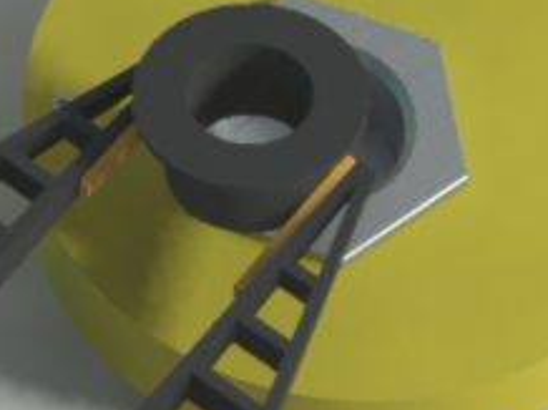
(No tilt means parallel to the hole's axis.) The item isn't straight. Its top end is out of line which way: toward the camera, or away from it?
away
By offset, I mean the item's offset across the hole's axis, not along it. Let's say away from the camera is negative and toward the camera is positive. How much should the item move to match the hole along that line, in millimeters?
-18.5 mm
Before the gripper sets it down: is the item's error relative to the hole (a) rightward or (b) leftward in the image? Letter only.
b
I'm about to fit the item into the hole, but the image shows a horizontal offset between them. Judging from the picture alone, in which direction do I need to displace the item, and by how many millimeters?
Right, 11.6 mm.
